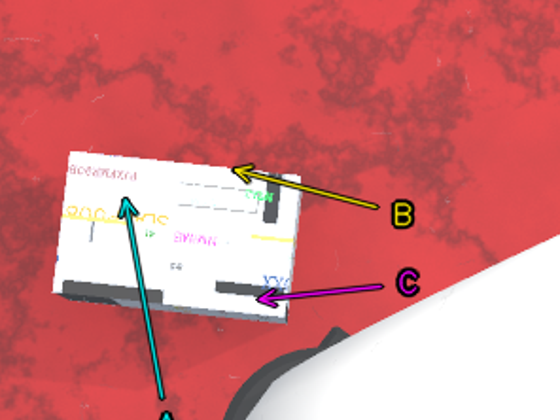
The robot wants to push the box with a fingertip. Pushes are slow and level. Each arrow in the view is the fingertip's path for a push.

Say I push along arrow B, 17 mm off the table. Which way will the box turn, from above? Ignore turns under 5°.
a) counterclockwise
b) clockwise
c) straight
a
